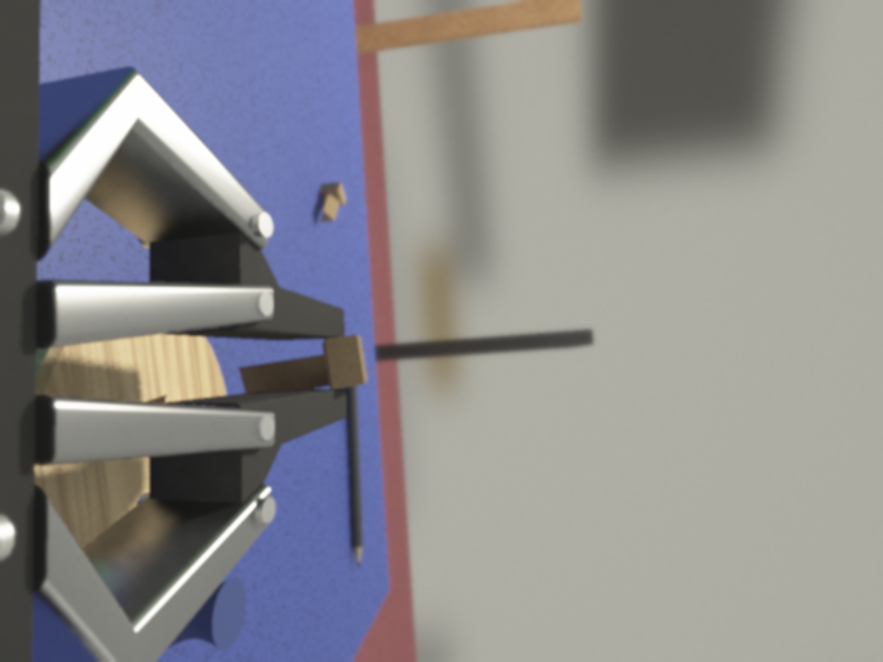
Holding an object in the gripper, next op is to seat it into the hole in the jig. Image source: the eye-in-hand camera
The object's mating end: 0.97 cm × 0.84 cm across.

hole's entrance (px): (155, 409)
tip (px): (243, 378)
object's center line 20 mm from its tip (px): (321, 365)
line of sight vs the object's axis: 79 degrees
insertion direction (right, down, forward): [-0.99, 0.08, 0.12]
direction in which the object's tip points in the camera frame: [-0.97, 0.15, -0.17]
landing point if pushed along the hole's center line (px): (162, 383)
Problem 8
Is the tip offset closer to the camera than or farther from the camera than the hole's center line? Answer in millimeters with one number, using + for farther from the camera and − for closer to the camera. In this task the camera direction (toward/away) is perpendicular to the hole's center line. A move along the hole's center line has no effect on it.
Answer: 2.9
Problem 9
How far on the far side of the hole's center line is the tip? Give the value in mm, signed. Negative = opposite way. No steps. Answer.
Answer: 2.9
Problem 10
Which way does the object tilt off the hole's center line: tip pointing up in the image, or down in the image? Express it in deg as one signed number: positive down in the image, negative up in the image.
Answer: 6
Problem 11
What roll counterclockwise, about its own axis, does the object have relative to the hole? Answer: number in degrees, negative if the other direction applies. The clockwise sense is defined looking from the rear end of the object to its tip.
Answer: -8
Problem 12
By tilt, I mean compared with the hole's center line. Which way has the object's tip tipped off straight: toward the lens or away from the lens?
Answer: Toward the lens, by 16°.
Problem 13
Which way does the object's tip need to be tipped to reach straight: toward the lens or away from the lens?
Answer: Away from the lens, by 16°.
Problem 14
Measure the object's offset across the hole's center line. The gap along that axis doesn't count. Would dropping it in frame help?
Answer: Yes
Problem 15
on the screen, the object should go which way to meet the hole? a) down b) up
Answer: a
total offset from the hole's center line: 7.2 mm
